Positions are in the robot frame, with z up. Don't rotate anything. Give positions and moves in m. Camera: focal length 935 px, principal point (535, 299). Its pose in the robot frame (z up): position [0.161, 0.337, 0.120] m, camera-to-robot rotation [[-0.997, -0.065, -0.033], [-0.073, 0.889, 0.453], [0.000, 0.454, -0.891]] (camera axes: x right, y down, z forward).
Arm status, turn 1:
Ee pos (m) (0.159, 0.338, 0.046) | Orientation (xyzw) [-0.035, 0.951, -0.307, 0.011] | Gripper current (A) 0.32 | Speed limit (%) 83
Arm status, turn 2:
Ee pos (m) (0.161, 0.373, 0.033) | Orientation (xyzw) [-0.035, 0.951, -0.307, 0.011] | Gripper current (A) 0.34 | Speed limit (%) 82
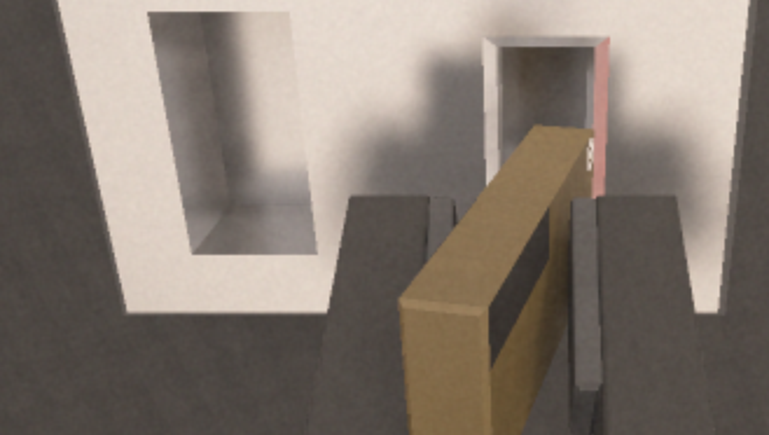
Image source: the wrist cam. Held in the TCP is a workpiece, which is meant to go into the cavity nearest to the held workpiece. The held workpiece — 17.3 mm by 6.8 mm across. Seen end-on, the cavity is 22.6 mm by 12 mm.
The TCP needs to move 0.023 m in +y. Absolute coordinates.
(0.161, 0.396, 0.033)
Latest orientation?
[-0.035, 0.951, -0.307, 0.011]
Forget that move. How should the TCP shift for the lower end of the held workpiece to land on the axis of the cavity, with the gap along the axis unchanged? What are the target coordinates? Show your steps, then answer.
Now at (0.161, 0.373, 0.033)
Move by (0.002, -0.003, 0.000)
x: 0.161 + 0.002 = 0.163
y: 0.373 - 0.003 = 0.370
z: 0.033 + 0.000 = 0.033
=> (0.163, 0.370, 0.033)
